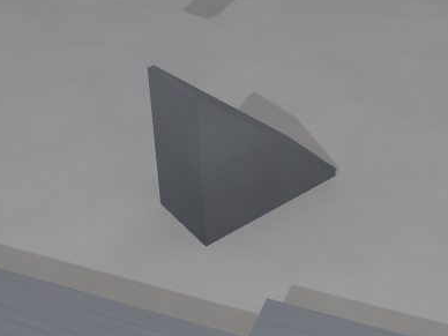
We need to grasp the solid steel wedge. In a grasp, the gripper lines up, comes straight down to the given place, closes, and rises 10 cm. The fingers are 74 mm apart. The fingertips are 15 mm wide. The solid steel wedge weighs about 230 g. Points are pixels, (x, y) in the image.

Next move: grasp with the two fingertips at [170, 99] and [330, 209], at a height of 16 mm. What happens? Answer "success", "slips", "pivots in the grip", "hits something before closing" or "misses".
success
